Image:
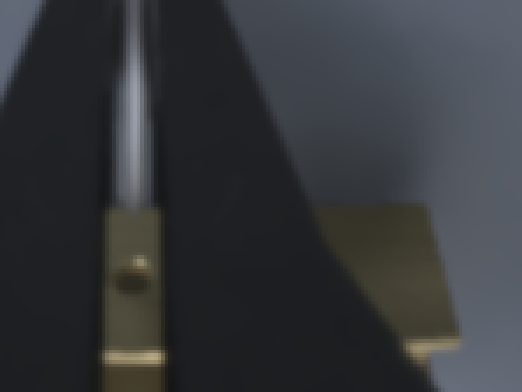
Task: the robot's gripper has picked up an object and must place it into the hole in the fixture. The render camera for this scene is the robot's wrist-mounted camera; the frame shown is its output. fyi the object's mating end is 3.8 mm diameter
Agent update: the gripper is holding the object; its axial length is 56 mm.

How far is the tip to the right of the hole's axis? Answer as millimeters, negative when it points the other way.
-0.1

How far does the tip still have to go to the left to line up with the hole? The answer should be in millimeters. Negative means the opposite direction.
-0.1

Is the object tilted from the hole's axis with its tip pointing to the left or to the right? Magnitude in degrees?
0°

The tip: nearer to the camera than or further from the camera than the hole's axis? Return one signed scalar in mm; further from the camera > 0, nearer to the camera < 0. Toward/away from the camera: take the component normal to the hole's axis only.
+2.7

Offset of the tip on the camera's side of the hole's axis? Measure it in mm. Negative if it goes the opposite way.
-2.7

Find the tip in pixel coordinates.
(133, 218)

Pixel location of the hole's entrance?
(133, 277)

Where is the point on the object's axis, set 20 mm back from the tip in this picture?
(133, 122)

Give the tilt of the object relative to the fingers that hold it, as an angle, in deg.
87

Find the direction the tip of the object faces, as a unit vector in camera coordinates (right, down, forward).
[0.00, 0.76, 0.65]

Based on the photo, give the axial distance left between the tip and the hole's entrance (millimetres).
11.3

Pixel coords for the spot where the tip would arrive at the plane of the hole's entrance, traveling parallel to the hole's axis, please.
(133, 262)

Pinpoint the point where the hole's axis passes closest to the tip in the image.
(133, 233)
